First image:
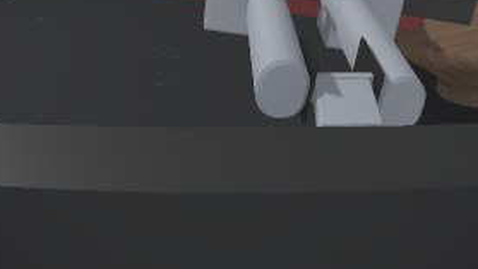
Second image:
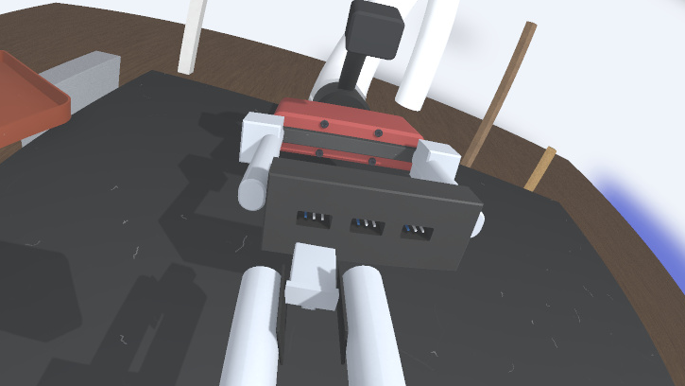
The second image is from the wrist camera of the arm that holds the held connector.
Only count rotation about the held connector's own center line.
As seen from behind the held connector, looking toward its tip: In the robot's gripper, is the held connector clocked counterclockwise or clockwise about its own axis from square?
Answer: Clockwise
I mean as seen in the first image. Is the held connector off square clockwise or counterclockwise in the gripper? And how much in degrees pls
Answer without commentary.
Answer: Counterclockwise, 11°
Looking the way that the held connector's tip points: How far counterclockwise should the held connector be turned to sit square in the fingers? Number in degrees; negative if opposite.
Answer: 11
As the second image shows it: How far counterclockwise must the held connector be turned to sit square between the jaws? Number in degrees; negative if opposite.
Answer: 11
